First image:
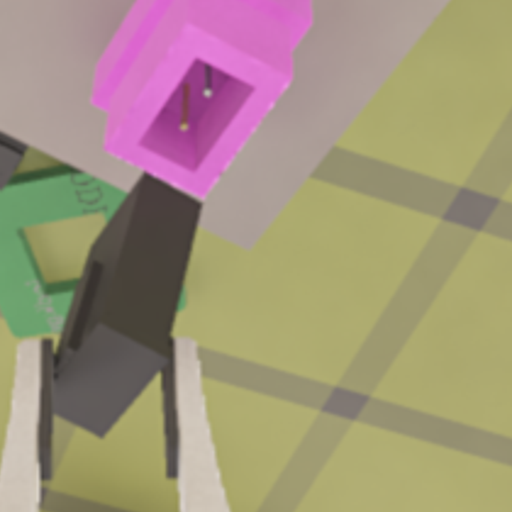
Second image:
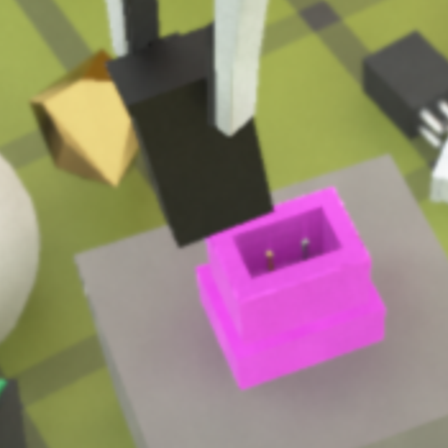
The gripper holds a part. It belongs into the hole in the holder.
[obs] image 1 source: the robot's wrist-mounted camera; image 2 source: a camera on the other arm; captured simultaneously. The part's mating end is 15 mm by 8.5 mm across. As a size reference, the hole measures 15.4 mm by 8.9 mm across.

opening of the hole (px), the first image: [195, 116]
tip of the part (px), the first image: [145, 223]
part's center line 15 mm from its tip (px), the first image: [124, 301]
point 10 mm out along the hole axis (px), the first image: [192, 161]
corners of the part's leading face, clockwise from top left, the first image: [145, 168], [203, 201], [146, 274], [90, 244]
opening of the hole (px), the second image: [287, 242]
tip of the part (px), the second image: [217, 212]
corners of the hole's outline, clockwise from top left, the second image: [231, 236], [321, 206], [343, 248], [251, 279]
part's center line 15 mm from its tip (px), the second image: [197, 140]
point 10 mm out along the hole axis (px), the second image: [285, 202]
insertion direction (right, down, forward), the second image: [-0.03, 0.49, 0.87]
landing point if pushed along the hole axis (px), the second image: [223, 258]
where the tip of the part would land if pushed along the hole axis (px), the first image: [150, 169]
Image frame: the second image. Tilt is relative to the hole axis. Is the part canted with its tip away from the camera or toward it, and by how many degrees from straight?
Tip toward the camera, 4°
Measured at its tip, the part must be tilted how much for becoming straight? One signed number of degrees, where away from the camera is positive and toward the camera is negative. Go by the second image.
+4°
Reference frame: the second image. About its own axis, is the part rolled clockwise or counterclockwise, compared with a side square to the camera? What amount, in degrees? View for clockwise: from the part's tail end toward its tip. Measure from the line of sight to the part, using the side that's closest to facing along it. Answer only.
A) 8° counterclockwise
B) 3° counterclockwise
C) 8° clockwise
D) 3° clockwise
A
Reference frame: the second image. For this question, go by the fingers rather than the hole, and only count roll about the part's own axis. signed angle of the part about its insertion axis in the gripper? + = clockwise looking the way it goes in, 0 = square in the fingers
+28°
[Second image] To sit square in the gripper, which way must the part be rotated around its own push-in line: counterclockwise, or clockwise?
It must be rotated counterclockwise, by 28 degrees.
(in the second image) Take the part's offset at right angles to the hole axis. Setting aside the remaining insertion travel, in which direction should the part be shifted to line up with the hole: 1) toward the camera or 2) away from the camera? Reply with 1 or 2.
2
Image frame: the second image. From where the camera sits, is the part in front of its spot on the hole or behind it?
in front
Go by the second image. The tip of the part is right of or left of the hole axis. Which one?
left
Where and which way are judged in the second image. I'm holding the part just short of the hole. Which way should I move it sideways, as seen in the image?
Right.
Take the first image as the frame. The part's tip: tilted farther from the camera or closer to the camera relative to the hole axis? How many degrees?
1° closer
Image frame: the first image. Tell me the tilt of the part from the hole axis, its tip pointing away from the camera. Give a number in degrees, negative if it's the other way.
-1
